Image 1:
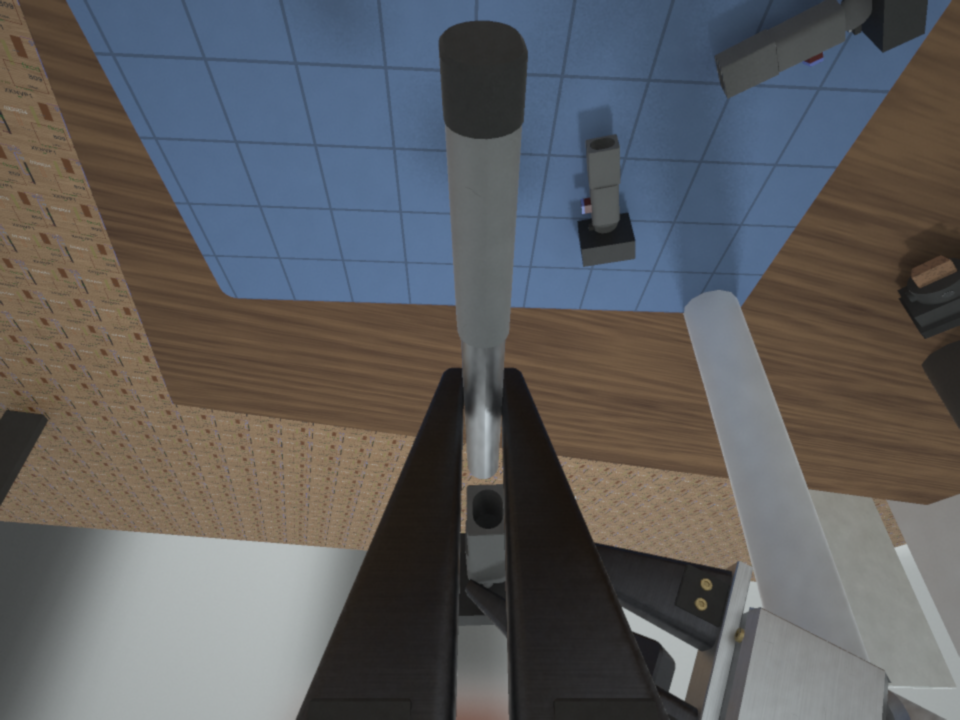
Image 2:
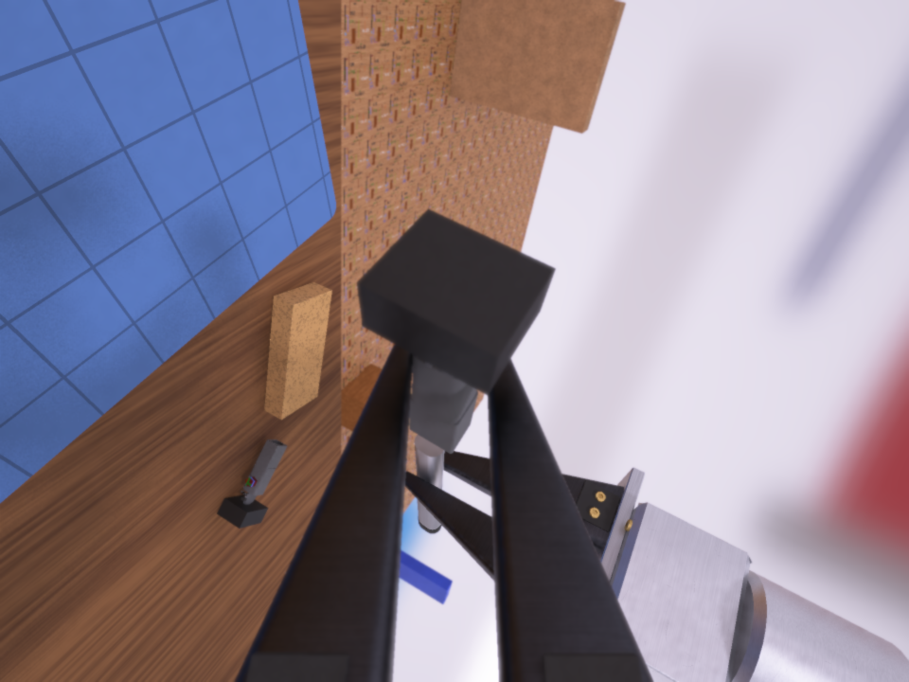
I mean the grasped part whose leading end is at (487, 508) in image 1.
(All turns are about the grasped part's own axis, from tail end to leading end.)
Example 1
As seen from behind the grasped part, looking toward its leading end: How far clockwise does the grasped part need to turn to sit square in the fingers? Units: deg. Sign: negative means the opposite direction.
-30

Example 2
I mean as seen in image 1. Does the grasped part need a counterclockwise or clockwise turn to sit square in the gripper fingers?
clockwise

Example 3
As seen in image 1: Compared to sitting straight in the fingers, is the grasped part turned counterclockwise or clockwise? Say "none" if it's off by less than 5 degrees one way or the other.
counterclockwise
